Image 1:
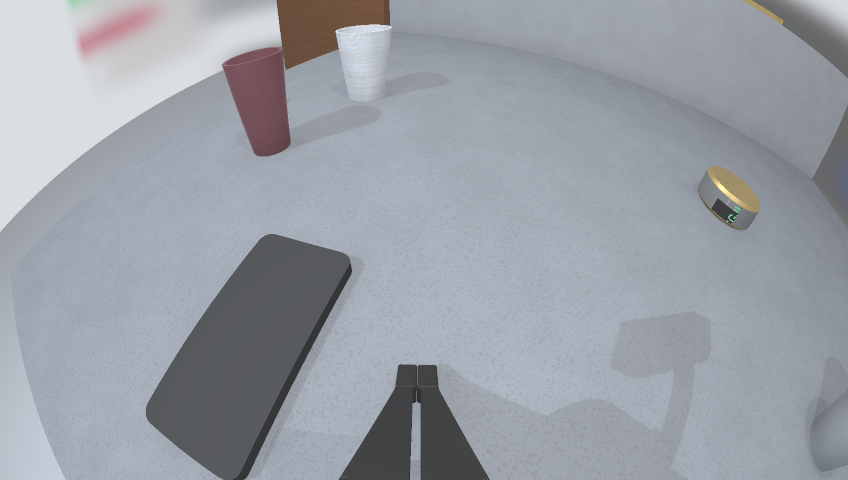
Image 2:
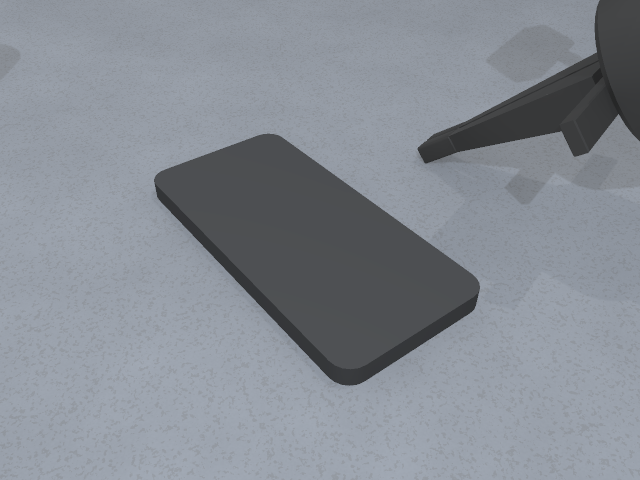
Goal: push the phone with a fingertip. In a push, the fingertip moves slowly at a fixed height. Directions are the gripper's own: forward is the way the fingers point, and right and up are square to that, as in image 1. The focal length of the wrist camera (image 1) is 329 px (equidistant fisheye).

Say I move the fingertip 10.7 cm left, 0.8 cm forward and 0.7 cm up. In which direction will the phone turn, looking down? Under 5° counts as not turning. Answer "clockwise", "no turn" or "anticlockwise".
no turn

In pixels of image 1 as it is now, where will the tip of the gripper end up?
(235, 337)

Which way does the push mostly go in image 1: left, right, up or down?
left
